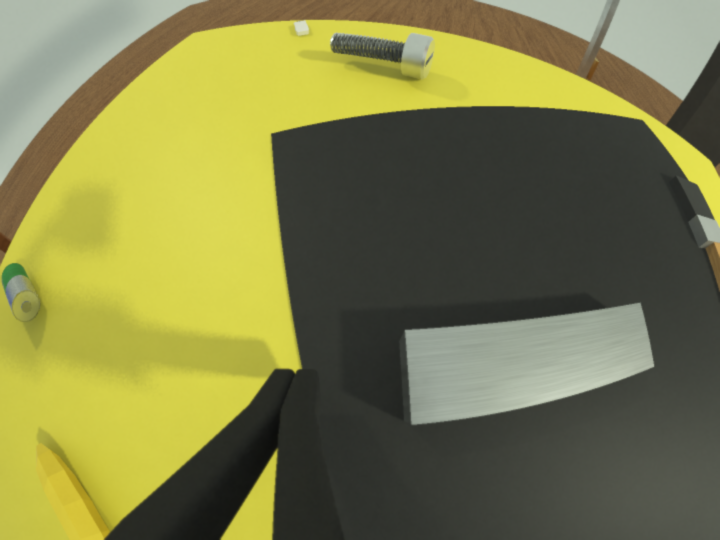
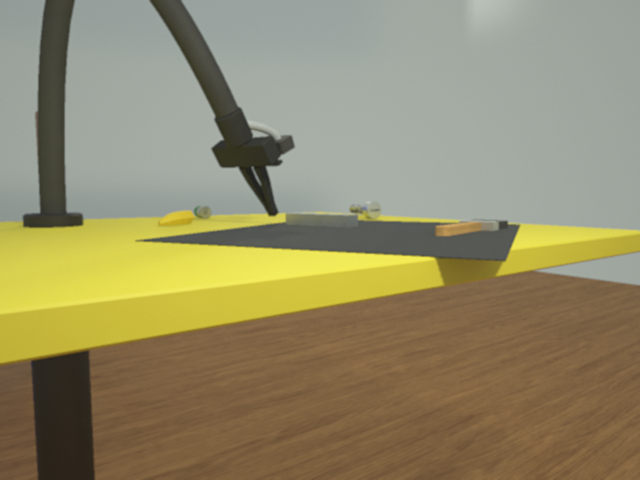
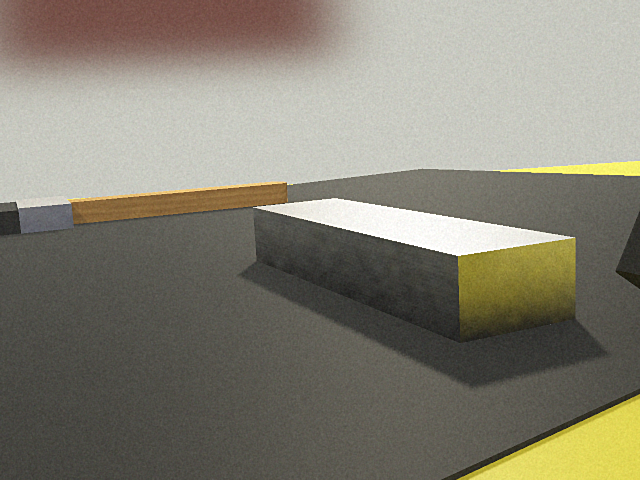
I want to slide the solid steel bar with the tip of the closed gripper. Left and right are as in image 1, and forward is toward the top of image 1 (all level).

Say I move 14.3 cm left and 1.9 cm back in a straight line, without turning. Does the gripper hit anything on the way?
No
